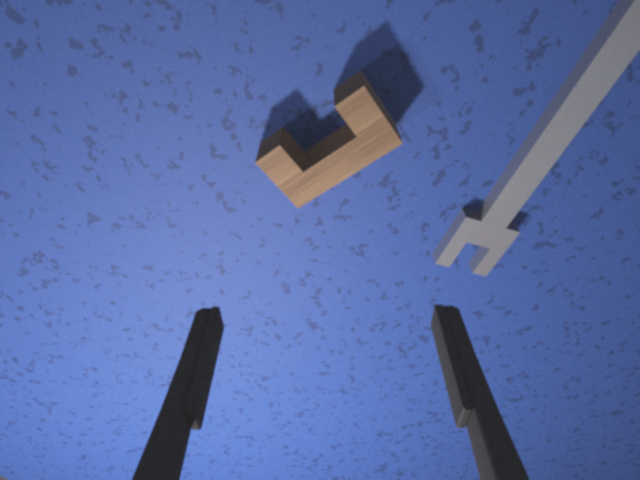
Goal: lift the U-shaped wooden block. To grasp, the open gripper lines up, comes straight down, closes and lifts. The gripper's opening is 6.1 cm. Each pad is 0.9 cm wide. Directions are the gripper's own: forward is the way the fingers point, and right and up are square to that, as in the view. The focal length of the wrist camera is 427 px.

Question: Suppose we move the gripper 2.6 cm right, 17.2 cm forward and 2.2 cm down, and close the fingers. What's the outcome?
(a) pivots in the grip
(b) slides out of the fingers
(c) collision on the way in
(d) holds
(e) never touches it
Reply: d

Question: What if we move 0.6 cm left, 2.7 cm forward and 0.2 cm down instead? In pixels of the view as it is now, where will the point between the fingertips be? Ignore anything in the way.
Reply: (308, 259)

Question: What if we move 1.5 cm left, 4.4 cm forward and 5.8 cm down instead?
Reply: (295, 326)
